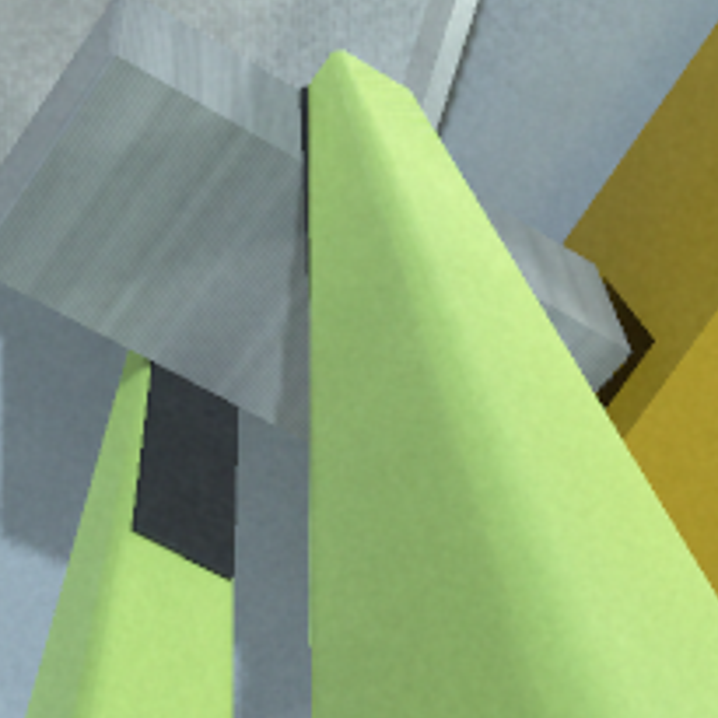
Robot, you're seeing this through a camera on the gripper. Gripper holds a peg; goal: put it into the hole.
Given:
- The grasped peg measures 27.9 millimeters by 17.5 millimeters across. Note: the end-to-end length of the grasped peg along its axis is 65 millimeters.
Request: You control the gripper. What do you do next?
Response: Roll the peg 10° counterclockwise, as seen from its back end. Then guide it straight in.
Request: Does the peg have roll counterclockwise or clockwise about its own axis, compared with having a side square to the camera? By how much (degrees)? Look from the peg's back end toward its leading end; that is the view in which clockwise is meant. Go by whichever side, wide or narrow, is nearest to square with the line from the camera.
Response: Clockwise, 26°
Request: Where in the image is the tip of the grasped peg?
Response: (540, 397)
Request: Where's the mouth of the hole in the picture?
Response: (556, 407)
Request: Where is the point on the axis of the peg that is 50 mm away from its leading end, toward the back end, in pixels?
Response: (166, 188)
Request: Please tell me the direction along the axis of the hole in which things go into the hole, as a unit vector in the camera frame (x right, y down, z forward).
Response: [0.84, 0.50, 0.22]
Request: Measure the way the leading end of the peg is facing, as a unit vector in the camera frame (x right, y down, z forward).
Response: [0.83, 0.49, 0.25]
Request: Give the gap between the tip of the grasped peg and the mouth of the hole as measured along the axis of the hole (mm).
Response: 2.1 mm
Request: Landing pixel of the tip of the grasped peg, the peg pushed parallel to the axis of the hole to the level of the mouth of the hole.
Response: (555, 406)
